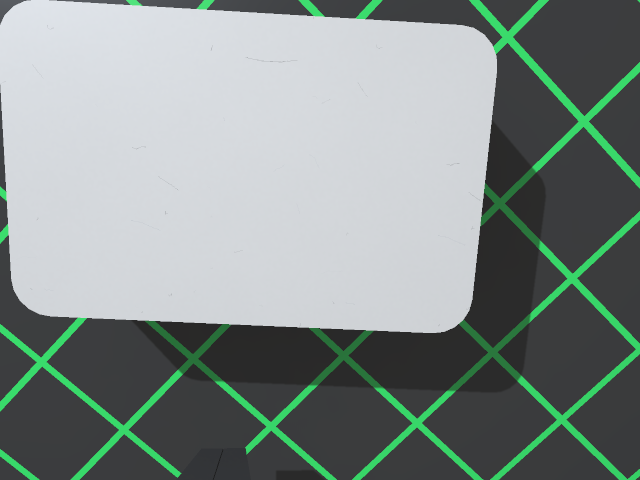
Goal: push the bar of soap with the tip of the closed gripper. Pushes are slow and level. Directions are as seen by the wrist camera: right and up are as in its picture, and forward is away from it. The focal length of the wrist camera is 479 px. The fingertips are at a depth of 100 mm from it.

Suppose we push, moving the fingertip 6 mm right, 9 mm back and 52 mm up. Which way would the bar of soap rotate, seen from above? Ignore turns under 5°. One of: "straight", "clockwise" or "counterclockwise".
straight

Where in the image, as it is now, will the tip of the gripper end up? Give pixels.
(248, 222)

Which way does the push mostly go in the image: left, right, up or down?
up

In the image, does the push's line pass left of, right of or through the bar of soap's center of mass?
Through it

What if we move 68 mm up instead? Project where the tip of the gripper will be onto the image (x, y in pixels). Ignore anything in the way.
(225, 145)
